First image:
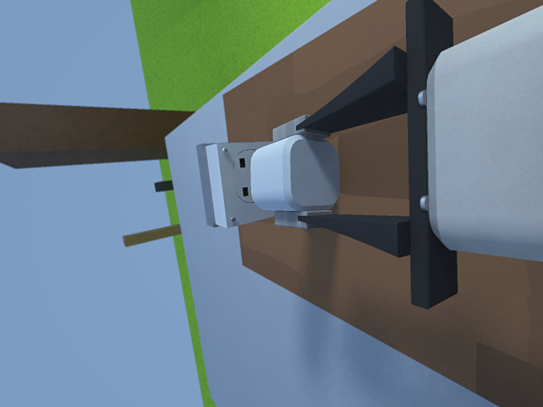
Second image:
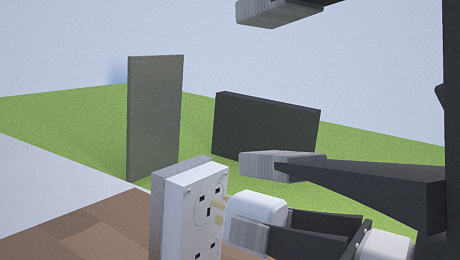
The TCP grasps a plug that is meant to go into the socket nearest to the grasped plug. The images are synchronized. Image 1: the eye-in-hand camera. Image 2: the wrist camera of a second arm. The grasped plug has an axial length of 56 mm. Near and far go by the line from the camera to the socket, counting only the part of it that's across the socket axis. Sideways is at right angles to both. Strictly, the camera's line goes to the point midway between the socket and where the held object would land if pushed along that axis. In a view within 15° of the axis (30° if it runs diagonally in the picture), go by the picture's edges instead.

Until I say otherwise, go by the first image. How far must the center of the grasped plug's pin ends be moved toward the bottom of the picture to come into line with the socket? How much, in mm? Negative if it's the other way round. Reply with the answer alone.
-4.1
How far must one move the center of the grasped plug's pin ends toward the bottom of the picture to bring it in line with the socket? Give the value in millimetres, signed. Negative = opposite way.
-4.1
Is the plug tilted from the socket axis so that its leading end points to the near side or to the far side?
far side
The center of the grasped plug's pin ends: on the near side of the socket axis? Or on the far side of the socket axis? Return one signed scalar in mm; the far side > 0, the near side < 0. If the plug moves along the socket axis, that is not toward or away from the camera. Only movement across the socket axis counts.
0.4
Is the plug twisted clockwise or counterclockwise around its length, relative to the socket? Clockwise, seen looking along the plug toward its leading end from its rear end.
clockwise
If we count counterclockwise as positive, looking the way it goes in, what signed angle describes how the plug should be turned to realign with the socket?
9°
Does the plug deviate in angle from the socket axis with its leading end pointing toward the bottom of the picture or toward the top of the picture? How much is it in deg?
5 deg down
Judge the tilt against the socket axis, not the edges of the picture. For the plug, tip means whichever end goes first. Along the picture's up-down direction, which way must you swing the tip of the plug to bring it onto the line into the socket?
Upward
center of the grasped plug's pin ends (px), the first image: [263, 181]
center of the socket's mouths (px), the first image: [254, 176]
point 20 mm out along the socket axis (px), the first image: [269, 176]
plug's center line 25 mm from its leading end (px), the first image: [283, 178]
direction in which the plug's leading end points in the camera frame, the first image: [-0.55, 0.01, 0.83]
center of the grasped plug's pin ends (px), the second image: [216, 210]
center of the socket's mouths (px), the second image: [209, 204]
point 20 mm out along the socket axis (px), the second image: [227, 212]
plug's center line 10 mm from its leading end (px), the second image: [227, 213]
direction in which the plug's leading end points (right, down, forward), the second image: [-0.87, -0.17, 0.46]
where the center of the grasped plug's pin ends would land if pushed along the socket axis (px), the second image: [206, 205]
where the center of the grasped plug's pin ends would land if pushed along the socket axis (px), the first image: [254, 181]
